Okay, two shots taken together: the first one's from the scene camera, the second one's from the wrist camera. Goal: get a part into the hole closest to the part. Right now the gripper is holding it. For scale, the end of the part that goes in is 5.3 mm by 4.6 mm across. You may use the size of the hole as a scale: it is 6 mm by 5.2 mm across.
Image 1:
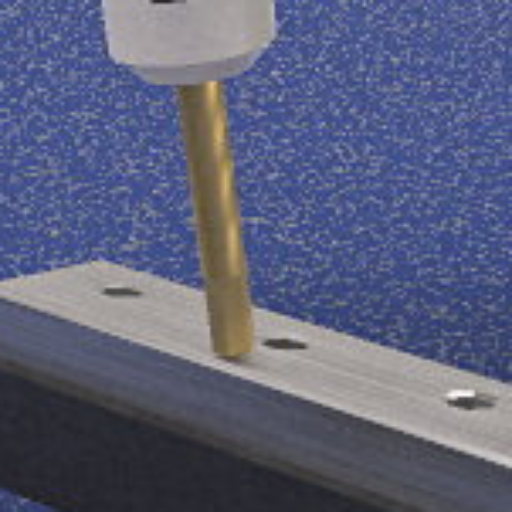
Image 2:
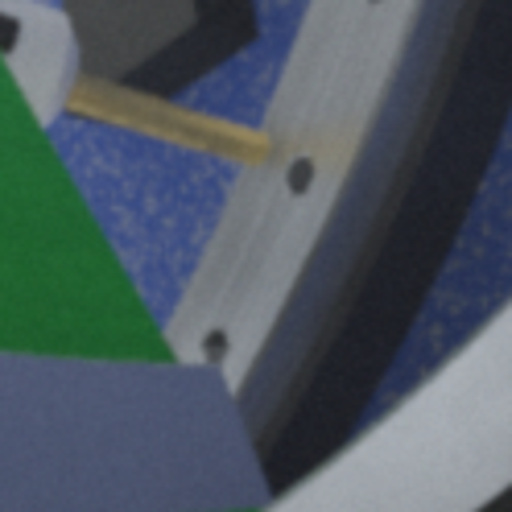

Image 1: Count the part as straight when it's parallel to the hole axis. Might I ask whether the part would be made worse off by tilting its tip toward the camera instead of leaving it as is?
No
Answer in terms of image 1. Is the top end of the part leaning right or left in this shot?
Left.
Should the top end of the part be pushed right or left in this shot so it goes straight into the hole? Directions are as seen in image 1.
Right.
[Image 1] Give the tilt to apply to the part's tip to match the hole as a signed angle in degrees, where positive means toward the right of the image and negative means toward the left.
-9°
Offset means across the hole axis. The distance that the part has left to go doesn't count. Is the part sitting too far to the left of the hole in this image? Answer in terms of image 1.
Yes
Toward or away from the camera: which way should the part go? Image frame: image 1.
Away from the camera
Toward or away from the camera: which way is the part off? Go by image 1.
Toward the camera
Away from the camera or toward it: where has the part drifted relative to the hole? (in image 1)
Toward it
